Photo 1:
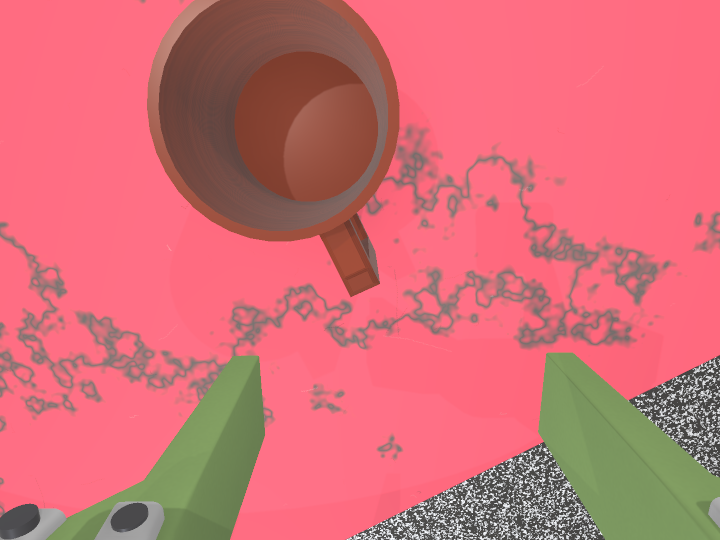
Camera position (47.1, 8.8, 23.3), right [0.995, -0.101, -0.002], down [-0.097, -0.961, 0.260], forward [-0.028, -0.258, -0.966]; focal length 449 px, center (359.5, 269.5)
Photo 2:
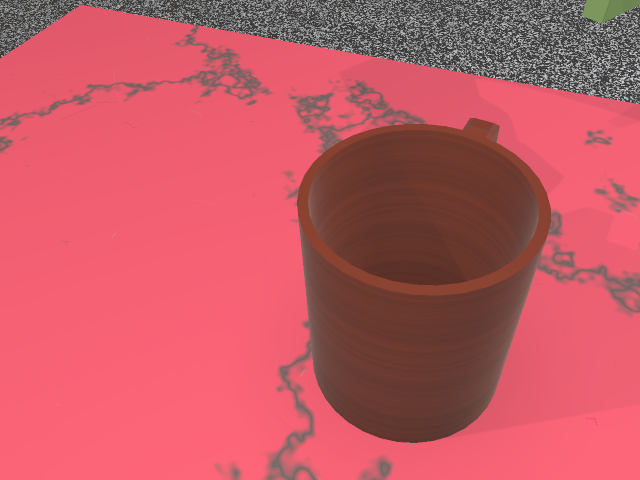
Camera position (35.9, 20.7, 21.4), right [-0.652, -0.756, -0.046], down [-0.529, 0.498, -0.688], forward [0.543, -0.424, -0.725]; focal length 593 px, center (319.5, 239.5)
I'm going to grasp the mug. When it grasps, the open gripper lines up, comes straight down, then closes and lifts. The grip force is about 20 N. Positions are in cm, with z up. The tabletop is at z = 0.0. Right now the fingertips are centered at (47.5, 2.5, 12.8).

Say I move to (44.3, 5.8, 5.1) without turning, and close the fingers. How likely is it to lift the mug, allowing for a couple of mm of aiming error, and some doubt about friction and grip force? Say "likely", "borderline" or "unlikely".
likely

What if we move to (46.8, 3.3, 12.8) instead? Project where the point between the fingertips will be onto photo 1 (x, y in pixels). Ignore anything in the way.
(371, 368)

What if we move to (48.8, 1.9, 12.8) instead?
(453, 409)

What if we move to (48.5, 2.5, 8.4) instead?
(417, 327)
